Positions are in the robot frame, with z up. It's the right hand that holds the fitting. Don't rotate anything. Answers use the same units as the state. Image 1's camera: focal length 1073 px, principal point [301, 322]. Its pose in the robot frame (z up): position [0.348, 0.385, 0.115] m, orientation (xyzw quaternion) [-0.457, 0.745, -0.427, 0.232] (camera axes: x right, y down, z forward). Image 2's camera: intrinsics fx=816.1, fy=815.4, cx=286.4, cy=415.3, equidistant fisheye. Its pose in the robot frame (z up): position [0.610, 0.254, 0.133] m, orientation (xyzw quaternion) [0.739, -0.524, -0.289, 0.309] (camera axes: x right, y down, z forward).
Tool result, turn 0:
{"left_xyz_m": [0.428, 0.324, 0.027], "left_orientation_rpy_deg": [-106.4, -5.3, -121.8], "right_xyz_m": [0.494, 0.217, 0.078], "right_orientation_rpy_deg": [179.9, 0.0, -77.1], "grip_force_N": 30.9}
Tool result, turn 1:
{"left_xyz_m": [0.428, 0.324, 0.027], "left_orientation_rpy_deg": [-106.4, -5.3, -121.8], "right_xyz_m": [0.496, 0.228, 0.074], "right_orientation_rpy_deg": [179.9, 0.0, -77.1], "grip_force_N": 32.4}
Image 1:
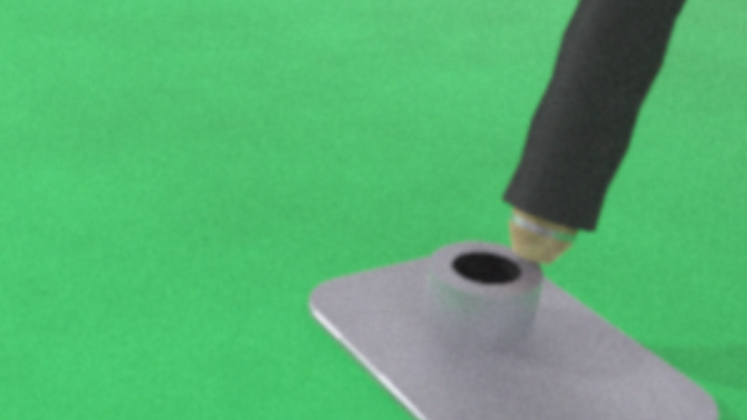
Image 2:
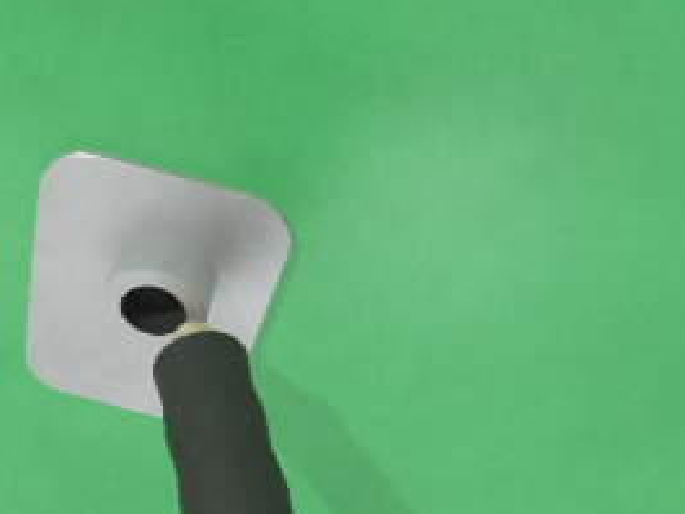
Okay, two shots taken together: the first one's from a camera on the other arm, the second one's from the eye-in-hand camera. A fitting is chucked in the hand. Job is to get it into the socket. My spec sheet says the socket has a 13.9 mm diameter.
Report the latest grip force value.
32.4 N

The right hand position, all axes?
[0.496, 0.228, 0.074]

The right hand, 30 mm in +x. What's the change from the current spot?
[0.030, 0.000, 0.000]

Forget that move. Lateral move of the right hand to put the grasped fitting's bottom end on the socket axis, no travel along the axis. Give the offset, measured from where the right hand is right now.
[0.002, 0.009, 0.000]

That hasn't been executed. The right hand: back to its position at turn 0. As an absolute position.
[0.494, 0.217, 0.078]
